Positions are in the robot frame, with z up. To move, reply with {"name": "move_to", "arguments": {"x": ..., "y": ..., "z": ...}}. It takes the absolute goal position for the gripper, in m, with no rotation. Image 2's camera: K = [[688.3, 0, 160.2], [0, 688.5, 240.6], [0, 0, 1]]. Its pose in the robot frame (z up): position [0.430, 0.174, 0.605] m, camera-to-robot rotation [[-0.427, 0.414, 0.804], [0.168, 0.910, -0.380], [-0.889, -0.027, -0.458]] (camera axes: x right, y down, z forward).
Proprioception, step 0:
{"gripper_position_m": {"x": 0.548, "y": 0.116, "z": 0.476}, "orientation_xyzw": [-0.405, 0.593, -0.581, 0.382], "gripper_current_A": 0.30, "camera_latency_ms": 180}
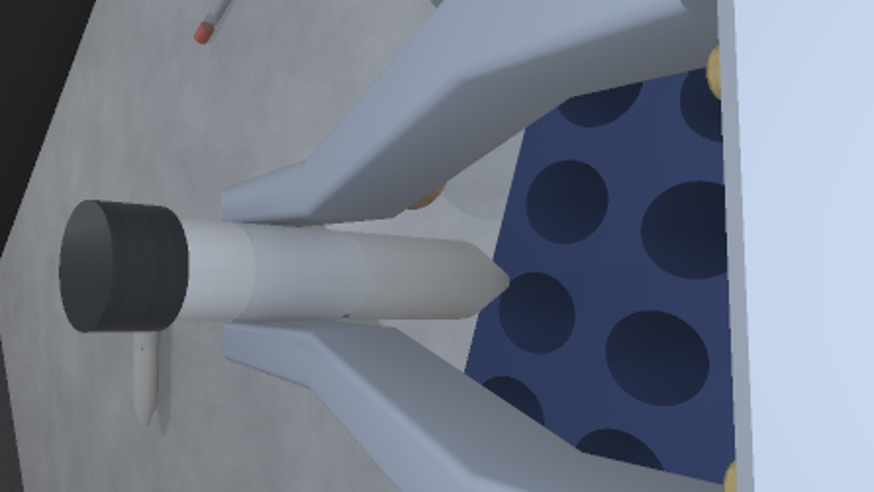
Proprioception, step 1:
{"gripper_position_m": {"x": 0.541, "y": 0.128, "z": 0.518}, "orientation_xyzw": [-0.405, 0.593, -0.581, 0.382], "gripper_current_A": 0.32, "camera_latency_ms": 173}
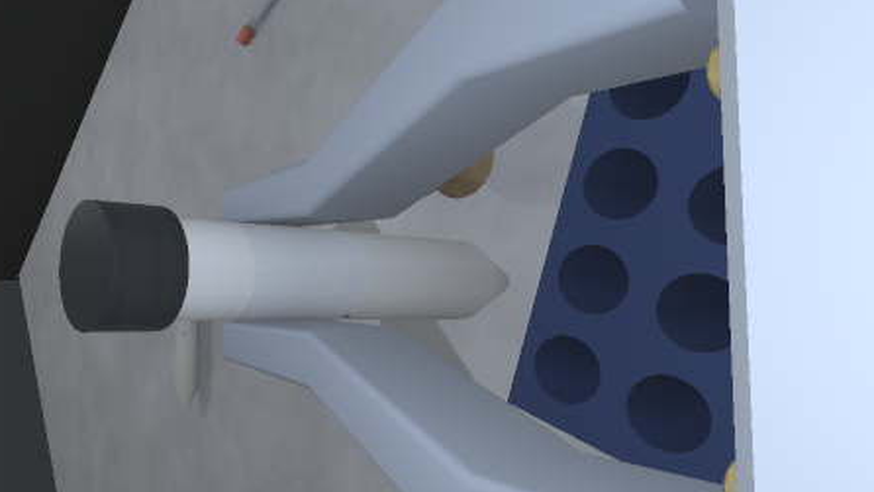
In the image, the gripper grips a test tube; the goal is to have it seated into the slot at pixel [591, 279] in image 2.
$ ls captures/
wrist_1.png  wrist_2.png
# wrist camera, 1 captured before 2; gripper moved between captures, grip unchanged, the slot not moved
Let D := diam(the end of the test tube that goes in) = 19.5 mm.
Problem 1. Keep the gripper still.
{"name": "move_to", "arguments": {"x": 0.541, "y": 0.128, "z": 0.518}}

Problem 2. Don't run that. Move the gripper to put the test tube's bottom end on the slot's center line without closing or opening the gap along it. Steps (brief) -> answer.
Now at {"x": 0.541, "y": 0.128, "z": 0.518}
Move by {"x": 0.003, "y": -0.002, "z": 0.000}
x: 0.541 + 0.003 = 0.544
y: 0.128 - 0.002 = 0.126
z: 0.518 + 0.000 = 0.518
=> {"name": "move_to", "arguments": {"x": 0.544, "y": 0.126, "z": 0.518}}

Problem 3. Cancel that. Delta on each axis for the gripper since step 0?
{"x": -0.007, "y": 0.012, "z": 0.042}
